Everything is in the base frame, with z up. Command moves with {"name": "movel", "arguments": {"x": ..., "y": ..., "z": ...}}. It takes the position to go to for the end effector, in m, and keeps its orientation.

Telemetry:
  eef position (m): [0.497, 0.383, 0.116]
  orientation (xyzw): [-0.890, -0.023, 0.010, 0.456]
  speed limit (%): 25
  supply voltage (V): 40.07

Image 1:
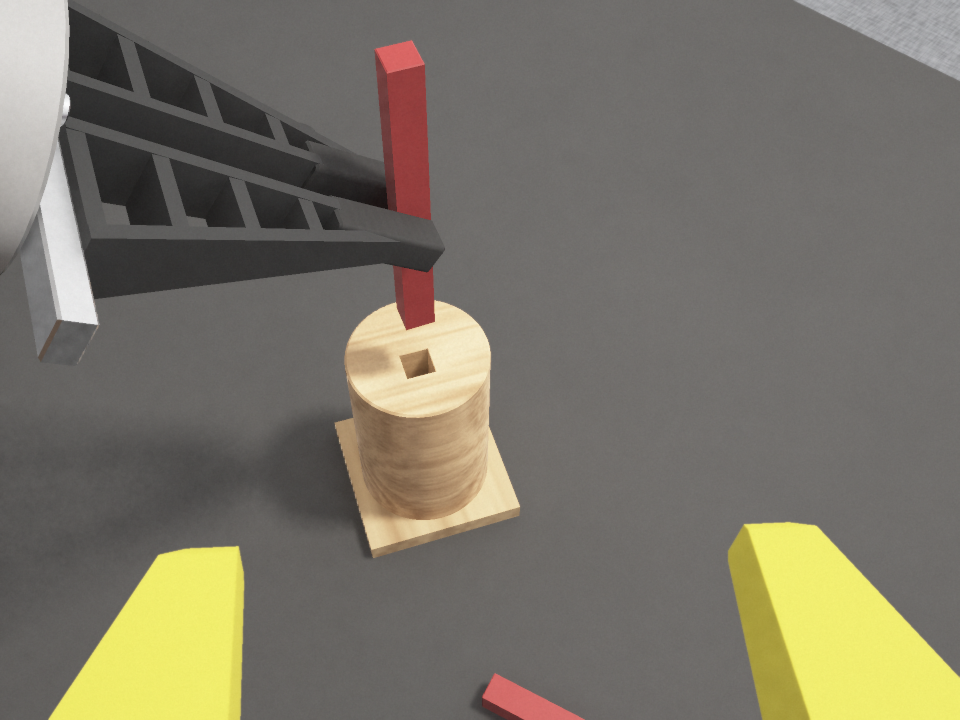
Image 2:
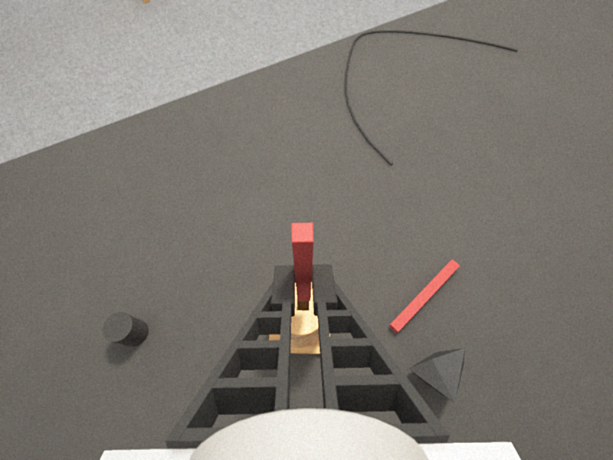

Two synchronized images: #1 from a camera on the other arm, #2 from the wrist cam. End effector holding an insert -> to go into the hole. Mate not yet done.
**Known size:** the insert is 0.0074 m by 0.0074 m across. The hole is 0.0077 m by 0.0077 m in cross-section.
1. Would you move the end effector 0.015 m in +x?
{"name": "movel", "arguments": {"x": 0.512, "y": 0.383, "z": 0.116}}
